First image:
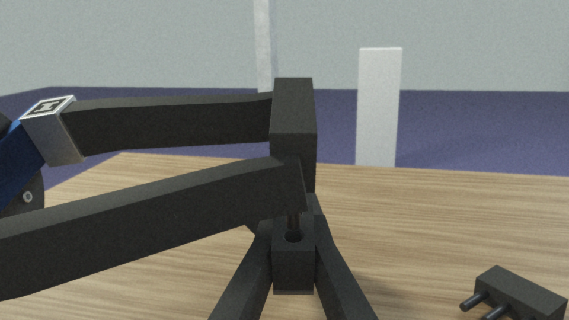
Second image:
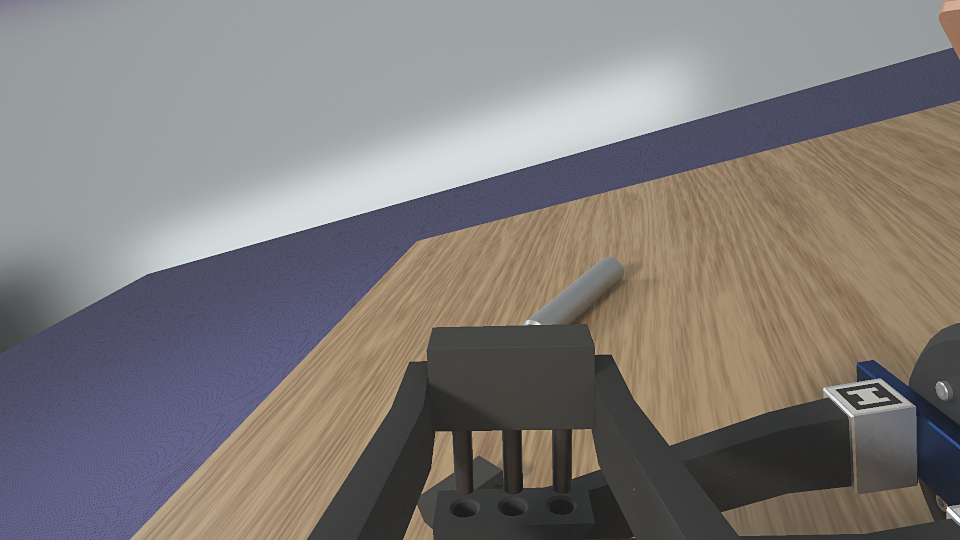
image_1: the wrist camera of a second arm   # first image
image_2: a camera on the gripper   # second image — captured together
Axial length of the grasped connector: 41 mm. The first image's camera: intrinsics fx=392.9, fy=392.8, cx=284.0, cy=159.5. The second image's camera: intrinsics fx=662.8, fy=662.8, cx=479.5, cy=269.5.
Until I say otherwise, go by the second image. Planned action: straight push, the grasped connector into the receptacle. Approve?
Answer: Yes. It's lined up and straight, so push it straight in.
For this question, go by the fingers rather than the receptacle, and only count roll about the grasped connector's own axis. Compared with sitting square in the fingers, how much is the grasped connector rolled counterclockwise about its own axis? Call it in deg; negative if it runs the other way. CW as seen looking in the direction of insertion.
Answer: 0
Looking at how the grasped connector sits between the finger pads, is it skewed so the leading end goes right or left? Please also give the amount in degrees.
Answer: 1 degree left
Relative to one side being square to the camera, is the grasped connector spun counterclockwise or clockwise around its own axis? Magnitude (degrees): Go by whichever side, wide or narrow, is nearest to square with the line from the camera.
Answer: 0 degrees
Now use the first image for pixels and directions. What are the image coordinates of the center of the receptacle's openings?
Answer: (293, 211)
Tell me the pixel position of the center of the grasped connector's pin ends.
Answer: (293, 201)
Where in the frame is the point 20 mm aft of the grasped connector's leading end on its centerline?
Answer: (293, 156)
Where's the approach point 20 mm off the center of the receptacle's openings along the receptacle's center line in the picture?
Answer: (293, 168)
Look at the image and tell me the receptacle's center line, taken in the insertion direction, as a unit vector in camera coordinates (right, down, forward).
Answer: [0.01, 0.83, 0.56]
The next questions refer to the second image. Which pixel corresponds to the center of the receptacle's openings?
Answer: (512, 506)
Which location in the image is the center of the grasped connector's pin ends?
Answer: (513, 488)
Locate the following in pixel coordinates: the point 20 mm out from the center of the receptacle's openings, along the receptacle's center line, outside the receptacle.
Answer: (509, 434)
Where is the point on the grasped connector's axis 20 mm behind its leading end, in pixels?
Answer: (511, 416)
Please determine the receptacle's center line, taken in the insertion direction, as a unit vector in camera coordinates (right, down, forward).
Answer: [0.05, 0.96, 0.28]
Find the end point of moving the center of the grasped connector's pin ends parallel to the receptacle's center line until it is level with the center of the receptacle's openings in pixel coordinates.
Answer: (514, 506)
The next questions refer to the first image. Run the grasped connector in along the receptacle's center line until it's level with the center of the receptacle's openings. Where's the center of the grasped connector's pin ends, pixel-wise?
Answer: (293, 212)
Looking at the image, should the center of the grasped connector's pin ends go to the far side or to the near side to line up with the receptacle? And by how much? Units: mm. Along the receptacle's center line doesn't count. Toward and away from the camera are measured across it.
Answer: 0 mm
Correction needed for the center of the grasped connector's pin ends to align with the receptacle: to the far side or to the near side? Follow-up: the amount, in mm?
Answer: 0 mm
